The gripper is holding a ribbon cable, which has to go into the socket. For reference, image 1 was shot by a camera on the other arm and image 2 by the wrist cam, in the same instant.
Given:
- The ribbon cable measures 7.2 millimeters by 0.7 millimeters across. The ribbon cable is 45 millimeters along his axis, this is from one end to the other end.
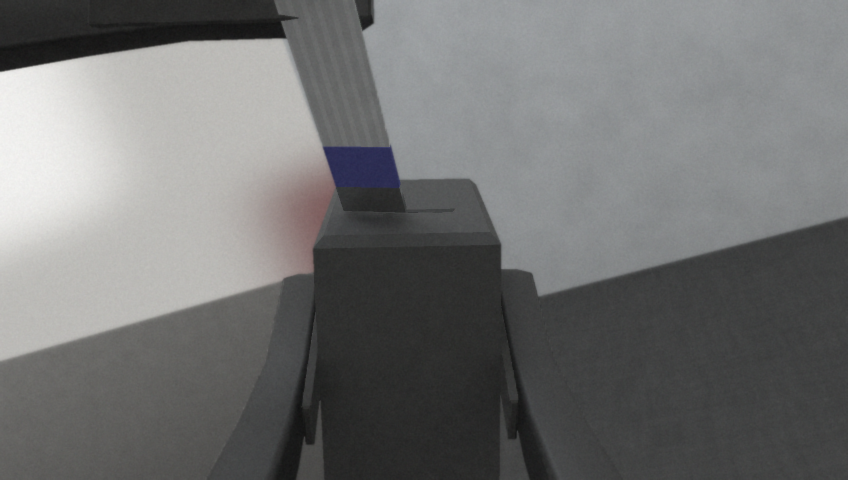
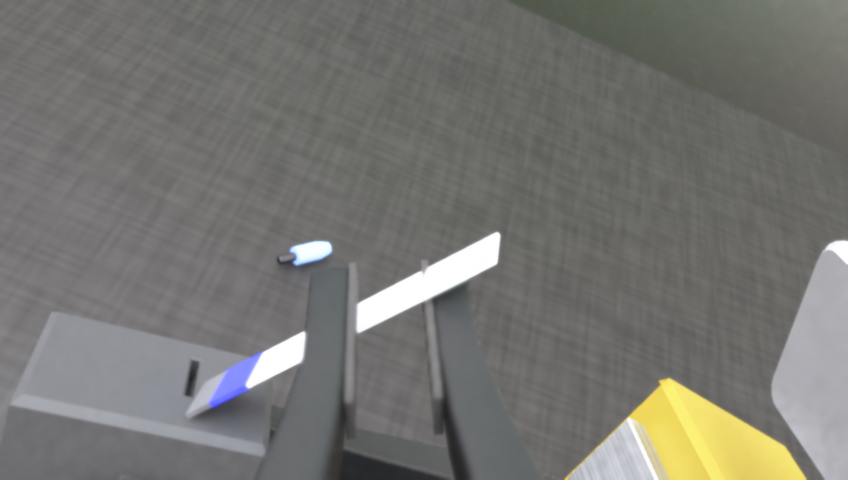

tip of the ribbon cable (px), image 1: (375, 209)
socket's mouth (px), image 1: (419, 211)
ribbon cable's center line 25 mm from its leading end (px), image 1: (321, 25)
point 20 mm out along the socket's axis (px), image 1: (416, 29)
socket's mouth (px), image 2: (193, 376)
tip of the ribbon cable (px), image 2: (196, 399)
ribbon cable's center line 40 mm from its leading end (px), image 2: (458, 267)
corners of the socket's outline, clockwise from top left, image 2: (192, 358), (200, 359), (193, 396), (185, 394)
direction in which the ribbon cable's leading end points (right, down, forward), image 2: [-0.84, 0.44, 0.32]
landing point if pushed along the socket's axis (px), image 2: (195, 402)
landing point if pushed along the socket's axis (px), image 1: (375, 213)

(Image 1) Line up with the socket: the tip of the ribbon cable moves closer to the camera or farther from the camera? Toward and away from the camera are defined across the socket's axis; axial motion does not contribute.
farther

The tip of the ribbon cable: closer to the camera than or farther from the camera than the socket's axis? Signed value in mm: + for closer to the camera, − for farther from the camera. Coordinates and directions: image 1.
0.9

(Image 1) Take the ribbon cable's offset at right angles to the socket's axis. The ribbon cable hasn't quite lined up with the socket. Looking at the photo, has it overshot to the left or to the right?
It has overshot to the left.

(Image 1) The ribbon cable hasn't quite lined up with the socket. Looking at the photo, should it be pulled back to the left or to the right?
It should be pulled back to the right.

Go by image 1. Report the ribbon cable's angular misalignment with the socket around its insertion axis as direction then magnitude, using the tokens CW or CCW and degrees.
CW 14

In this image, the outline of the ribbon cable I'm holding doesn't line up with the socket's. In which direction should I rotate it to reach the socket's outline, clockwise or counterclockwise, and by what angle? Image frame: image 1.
Counterclockwise, 14°.

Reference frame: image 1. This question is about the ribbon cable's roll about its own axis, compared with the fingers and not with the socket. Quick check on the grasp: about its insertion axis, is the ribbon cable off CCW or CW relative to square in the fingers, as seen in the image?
CW

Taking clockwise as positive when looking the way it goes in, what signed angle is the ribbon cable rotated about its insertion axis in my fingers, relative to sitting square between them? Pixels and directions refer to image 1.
19°

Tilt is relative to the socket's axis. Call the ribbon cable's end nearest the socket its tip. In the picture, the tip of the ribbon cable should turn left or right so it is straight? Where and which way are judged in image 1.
left

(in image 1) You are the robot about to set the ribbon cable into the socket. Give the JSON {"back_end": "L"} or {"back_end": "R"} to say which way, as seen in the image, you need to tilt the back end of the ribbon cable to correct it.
{"back_end": "R"}

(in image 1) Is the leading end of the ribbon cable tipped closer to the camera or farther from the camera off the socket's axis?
farther

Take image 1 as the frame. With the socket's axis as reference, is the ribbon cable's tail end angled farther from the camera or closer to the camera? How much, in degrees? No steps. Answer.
closer, 35 degrees
